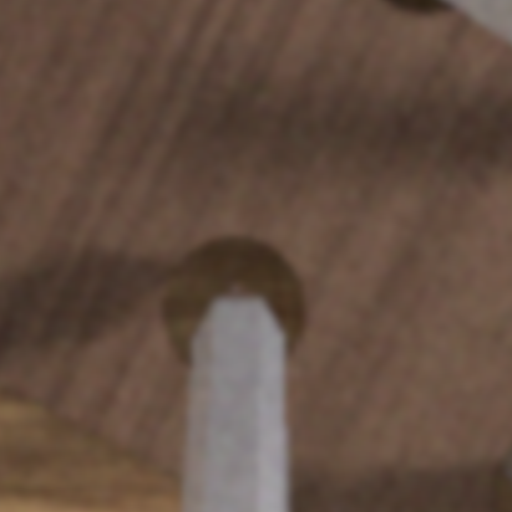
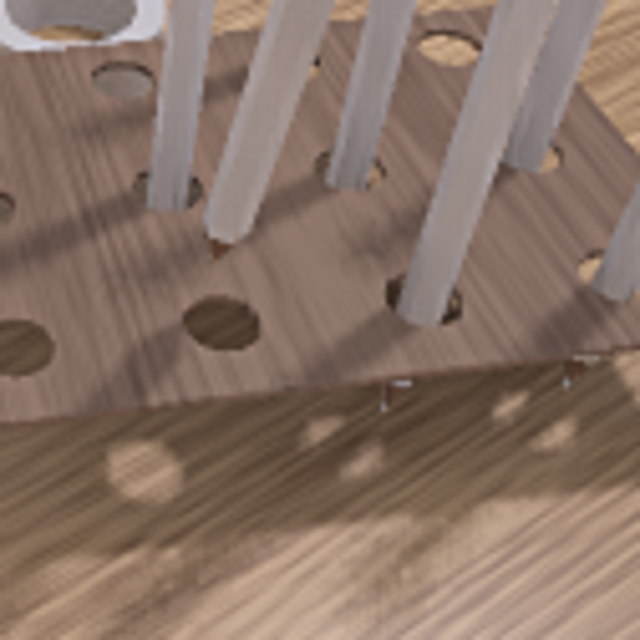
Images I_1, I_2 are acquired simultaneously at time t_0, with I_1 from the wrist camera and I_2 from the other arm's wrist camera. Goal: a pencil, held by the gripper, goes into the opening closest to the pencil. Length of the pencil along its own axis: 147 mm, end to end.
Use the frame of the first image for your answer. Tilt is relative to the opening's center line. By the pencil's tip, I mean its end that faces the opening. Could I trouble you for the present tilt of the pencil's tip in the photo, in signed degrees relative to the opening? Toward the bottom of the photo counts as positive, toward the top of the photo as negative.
-11°
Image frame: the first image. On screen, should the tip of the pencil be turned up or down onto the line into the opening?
down
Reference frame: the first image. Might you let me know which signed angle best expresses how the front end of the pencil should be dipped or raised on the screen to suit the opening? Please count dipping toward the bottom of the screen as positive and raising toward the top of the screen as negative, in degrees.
+11°
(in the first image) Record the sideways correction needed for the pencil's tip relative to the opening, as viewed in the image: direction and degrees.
Left, 5°
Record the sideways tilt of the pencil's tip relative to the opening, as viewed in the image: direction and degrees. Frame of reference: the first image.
Right, 5°
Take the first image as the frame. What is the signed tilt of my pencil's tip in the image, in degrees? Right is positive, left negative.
5°
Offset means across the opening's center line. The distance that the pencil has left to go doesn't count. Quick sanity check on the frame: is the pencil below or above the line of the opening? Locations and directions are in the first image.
Above
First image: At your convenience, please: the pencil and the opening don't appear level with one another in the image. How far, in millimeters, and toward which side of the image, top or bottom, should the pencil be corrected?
Toward the bottom, 4.7 mm
